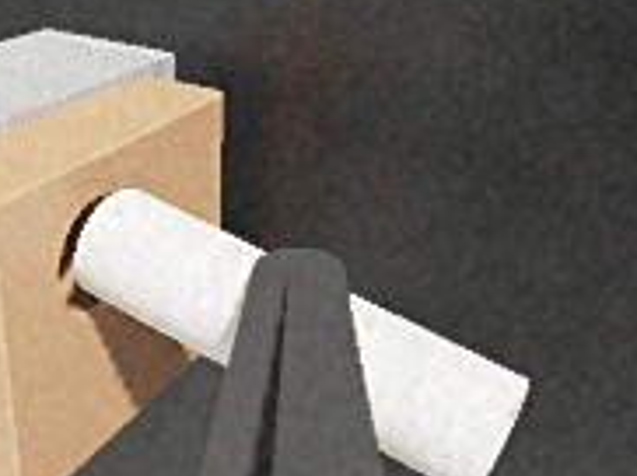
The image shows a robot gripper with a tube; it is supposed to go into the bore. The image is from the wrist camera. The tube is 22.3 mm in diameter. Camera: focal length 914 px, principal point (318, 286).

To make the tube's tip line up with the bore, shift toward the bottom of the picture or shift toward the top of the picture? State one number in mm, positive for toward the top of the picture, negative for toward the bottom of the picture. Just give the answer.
-4.0
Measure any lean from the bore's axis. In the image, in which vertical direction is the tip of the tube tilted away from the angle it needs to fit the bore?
Up
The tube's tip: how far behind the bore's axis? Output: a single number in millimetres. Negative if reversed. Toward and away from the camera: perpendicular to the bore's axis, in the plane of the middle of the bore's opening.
-1.4
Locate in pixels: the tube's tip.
(113, 240)
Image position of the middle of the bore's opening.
(99, 257)
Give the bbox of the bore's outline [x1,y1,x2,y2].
[63, 201, 132, 312]
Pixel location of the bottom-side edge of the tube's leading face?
(89, 291)
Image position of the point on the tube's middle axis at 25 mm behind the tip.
(216, 294)
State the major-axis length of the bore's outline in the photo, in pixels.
115
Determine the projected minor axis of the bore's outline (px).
63
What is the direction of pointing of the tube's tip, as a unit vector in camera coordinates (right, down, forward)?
[-0.85, -0.42, 0.31]
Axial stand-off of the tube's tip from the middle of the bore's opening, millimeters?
2.9 mm
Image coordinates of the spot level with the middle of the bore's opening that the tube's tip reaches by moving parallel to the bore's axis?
(101, 237)
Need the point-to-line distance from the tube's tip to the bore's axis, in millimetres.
4.2
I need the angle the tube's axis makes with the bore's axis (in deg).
10
